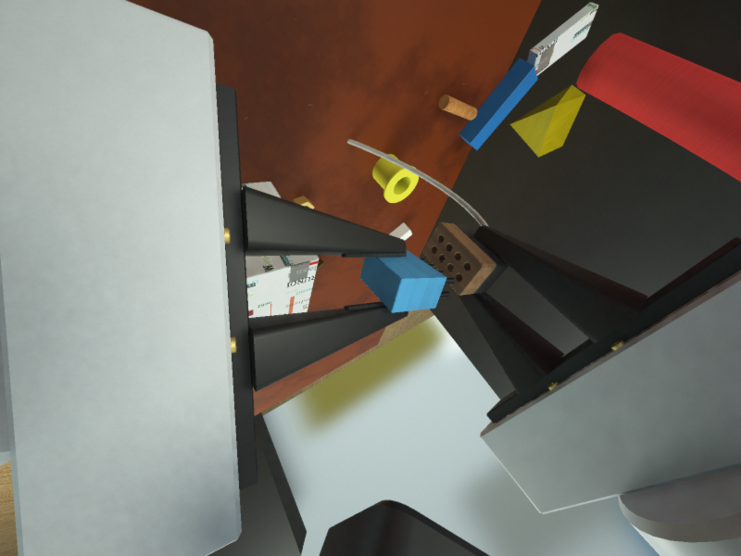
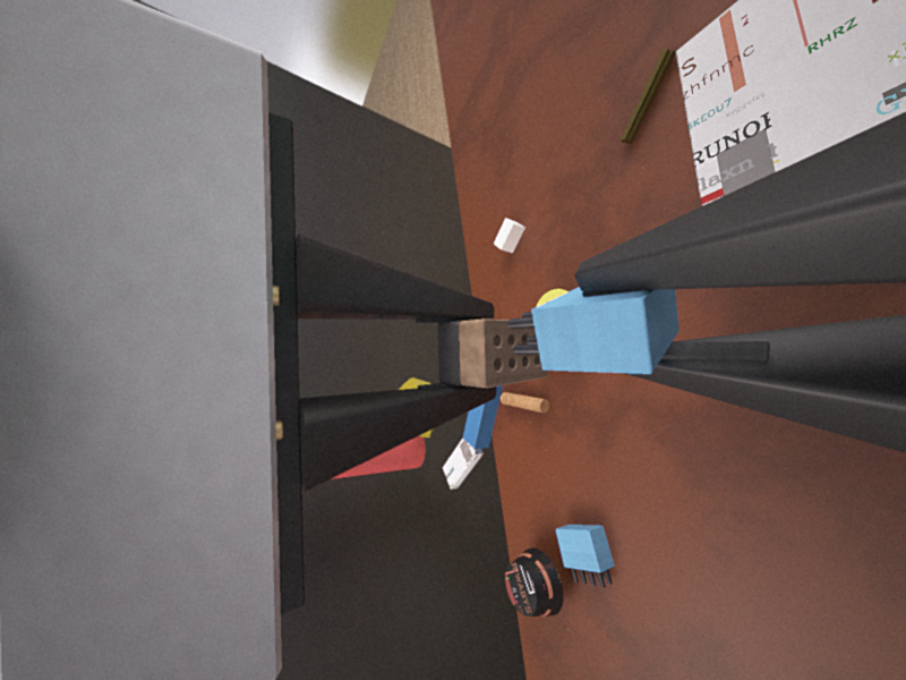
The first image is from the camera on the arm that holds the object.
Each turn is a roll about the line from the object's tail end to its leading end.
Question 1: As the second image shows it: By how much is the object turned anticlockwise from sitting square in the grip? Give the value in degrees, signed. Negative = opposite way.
-28

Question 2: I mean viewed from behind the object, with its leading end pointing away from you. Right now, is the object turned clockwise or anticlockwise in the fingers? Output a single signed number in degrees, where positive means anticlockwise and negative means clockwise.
-28
